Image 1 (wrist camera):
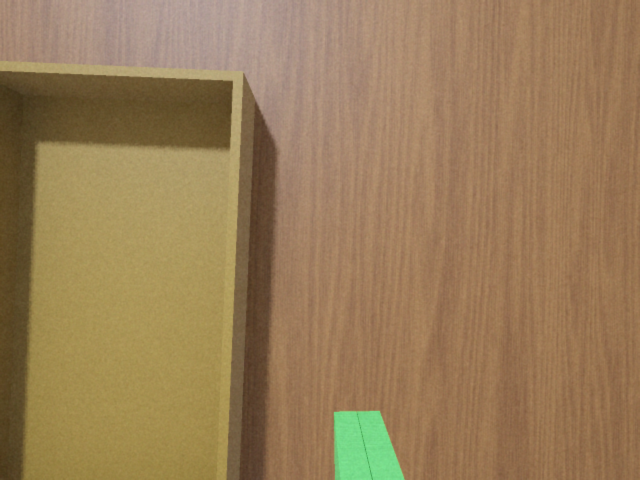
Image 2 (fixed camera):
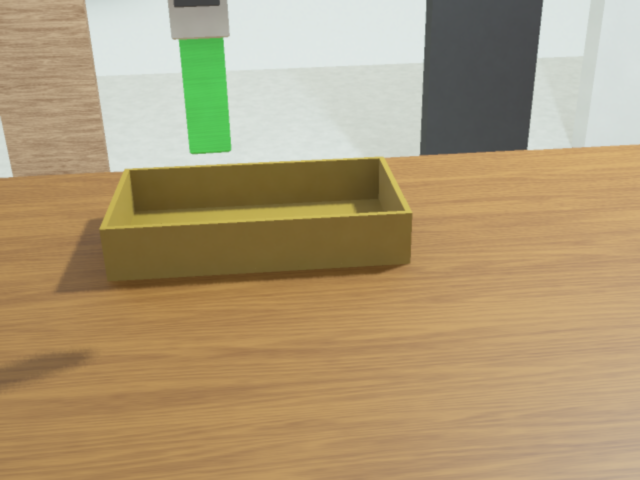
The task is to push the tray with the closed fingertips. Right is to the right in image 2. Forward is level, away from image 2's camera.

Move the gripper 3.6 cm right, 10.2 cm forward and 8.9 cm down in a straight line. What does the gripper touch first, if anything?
Nothing
